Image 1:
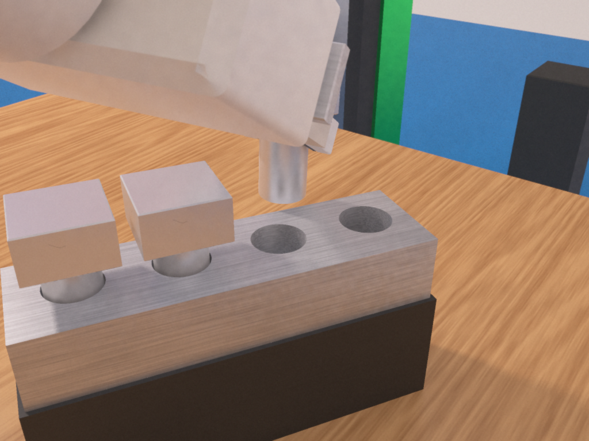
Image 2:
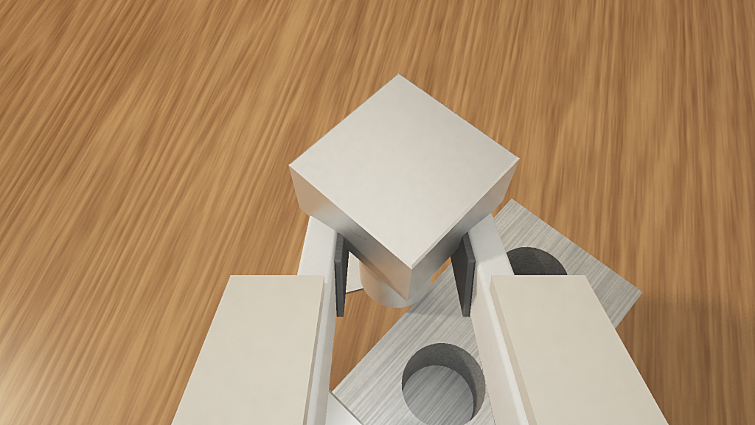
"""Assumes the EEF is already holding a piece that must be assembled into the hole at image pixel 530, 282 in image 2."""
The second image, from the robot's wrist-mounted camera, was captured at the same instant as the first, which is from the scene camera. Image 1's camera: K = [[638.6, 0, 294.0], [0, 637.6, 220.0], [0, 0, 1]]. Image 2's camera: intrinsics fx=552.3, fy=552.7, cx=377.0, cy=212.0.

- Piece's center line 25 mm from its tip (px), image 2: [398, 237]
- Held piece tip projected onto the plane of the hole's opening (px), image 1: [282, 199]
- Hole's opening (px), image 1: [365, 219]
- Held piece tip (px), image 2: [395, 273]
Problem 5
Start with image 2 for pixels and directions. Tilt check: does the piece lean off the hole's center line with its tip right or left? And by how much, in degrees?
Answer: 2° left
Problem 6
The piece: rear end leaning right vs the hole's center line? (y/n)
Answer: Yes
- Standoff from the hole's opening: 3.5 mm
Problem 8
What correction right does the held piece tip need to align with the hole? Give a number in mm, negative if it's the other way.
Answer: 39.3
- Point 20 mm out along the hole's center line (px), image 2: [546, 255]
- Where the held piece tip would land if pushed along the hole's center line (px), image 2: [395, 277]
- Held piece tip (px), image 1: [282, 192]
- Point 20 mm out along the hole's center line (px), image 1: [368, 178]
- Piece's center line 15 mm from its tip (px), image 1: [283, 162]
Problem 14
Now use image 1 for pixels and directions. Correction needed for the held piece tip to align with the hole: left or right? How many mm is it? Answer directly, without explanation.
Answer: 37.5 mm right
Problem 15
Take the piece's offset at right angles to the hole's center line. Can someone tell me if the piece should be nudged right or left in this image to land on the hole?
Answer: It should be nudged right.
